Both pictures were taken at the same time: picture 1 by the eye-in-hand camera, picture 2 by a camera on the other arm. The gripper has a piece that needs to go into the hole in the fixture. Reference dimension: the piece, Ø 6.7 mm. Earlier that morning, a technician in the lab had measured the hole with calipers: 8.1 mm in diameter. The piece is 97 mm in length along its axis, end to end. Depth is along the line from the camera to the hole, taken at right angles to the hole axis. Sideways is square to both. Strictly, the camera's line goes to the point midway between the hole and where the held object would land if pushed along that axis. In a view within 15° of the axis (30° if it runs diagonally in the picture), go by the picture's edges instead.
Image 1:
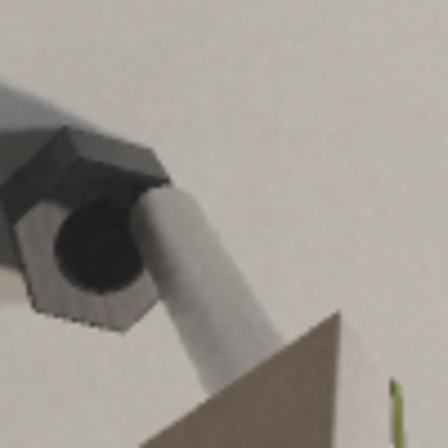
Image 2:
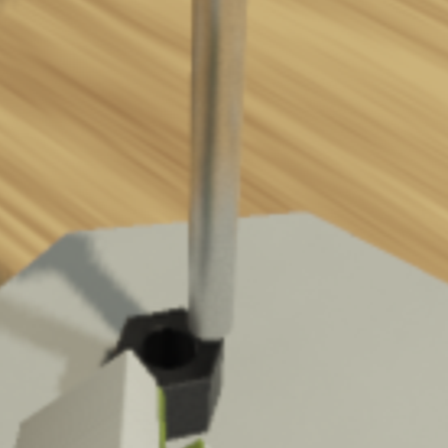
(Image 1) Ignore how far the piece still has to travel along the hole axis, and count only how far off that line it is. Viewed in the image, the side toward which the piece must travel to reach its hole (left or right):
Left
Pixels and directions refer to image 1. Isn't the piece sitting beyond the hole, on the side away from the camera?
No
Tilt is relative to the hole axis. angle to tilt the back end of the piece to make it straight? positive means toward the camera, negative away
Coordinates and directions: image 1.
-3.0°
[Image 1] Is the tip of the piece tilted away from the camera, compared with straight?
Yes
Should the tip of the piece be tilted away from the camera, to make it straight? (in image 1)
No
